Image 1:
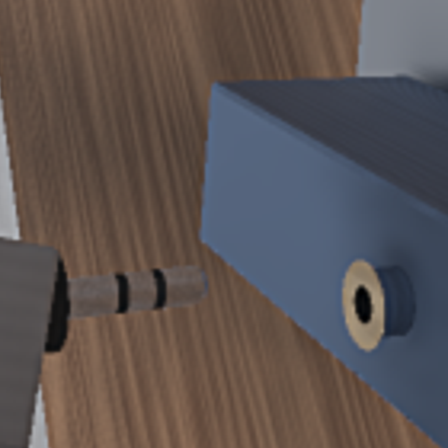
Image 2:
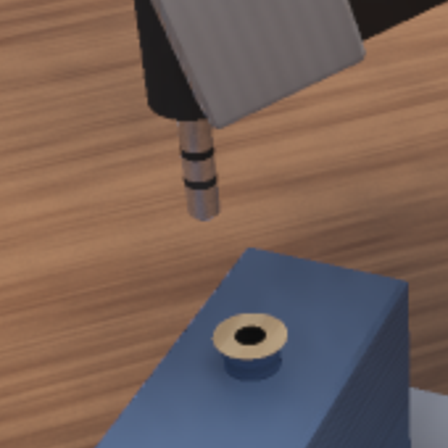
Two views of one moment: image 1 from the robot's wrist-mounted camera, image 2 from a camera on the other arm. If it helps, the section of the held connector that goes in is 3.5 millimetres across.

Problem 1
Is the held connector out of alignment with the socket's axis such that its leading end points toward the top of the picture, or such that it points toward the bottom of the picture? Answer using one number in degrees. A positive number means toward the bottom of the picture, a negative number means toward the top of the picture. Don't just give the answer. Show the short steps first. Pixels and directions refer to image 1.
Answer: Leading end at [202, 284]
10 mm back along its center line: [98, 295]
If it were straight, that would be at [98, 295]
The difference has a component of 0.0 px toward the top of the picture
At about 11.51 px/mm, that's 0.0 / 11.51 = 0.0 mm
Its rear end leans asin(0.0 / 10) = 0° that way
Final answer: 0
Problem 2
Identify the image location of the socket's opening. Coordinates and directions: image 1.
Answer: [363, 304]
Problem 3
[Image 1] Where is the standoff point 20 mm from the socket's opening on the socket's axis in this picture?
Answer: [172, 328]
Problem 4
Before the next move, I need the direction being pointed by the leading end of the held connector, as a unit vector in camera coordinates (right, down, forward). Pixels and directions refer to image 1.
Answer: [0.87, 0.04, 0.48]
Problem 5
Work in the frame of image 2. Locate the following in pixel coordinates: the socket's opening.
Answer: [250, 335]
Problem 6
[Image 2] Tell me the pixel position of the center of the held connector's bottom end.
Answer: [204, 214]
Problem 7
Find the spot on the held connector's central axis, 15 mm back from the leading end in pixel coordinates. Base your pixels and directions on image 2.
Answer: [190, 89]
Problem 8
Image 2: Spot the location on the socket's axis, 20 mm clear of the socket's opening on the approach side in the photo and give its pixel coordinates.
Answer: [235, 187]
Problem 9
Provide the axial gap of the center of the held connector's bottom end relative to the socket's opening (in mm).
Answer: 16.7 mm
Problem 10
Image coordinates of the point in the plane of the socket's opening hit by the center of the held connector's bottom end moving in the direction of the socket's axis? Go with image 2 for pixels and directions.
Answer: [218, 337]
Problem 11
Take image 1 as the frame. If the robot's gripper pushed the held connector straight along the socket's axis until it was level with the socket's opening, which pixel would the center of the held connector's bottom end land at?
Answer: [358, 267]
